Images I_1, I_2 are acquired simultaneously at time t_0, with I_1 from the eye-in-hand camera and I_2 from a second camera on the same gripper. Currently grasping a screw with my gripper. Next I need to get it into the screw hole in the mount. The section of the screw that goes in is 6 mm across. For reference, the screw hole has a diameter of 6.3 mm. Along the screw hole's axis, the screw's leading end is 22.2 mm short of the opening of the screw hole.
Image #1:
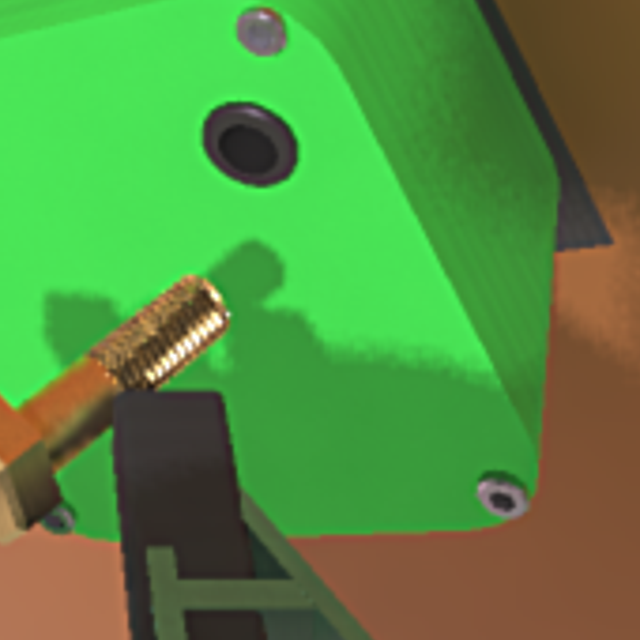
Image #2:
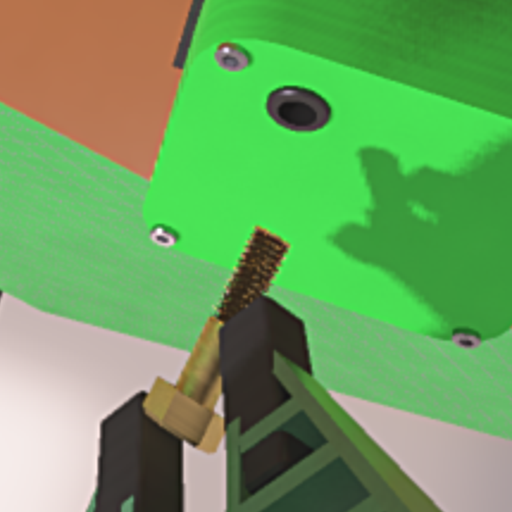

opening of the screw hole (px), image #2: (297, 113)
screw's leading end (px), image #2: (273, 235)
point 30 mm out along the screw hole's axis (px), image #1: (171, 378)
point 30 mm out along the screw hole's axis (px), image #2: (265, 294)
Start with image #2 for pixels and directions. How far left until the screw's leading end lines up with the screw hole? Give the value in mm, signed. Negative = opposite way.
-0.4
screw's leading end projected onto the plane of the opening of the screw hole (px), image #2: (295, 106)
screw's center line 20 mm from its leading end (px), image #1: (45, 432)
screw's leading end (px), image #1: (205, 303)
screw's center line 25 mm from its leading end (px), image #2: (185, 414)
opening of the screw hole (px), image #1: (247, 150)
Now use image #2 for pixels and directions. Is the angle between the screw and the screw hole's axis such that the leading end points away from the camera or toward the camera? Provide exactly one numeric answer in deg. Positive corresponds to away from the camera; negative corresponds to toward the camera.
-22
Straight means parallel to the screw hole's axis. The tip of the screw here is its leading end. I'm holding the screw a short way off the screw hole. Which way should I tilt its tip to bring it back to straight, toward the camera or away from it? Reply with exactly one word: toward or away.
away
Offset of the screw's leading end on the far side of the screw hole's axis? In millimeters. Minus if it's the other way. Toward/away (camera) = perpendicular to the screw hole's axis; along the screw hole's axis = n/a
-1.7
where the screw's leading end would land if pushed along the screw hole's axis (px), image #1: (258, 142)
